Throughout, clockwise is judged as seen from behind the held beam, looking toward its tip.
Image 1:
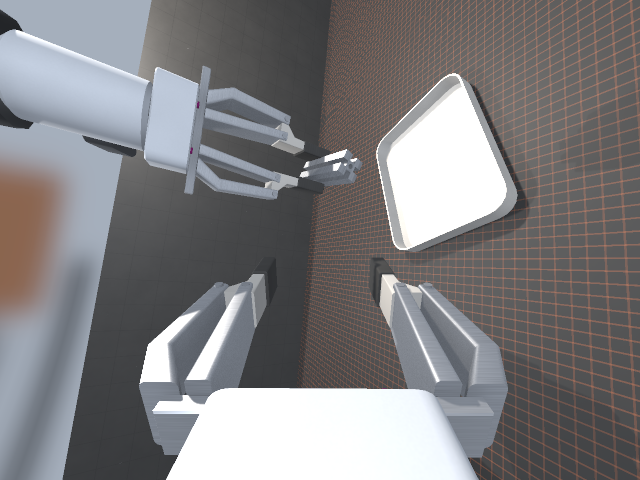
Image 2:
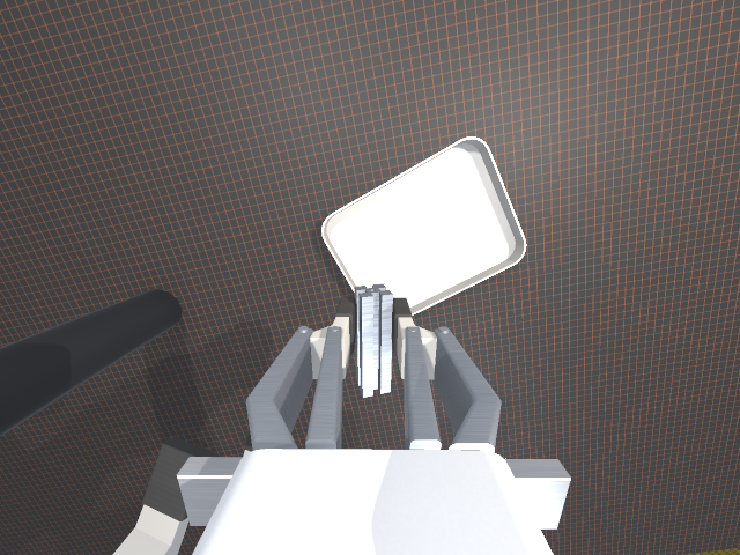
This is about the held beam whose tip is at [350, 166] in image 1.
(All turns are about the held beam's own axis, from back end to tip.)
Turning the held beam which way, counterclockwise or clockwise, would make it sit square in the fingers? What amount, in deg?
Clockwise, 17 degrees
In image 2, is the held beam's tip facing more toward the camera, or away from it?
Away
